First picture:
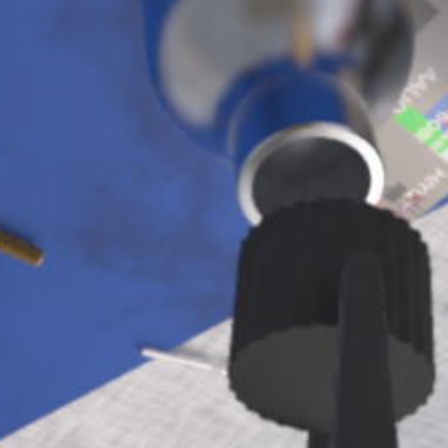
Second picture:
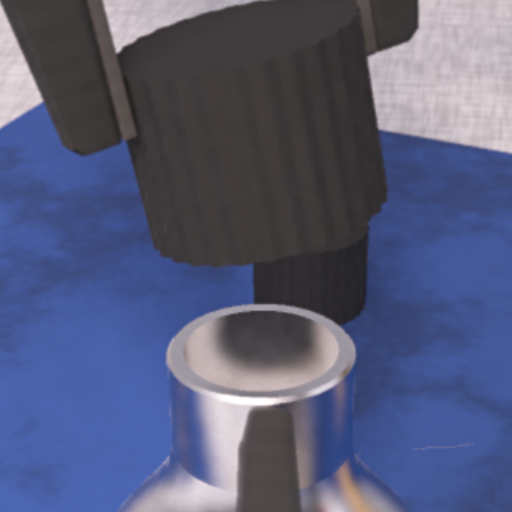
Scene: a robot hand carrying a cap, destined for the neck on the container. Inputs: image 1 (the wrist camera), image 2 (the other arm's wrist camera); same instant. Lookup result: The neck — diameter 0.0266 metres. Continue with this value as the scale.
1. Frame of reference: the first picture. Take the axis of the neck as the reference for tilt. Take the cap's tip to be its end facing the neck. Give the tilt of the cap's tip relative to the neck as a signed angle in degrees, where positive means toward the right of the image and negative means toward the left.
+11°

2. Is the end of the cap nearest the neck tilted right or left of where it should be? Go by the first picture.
right

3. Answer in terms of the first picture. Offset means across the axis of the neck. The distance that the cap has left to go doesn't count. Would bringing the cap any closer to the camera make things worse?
Yes

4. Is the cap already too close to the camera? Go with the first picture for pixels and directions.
Yes

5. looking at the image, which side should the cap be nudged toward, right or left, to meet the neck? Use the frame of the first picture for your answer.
left

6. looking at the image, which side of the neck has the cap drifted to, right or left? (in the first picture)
right

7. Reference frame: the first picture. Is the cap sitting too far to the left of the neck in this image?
No

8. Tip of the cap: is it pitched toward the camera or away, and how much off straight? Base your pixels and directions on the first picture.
Toward, 5°
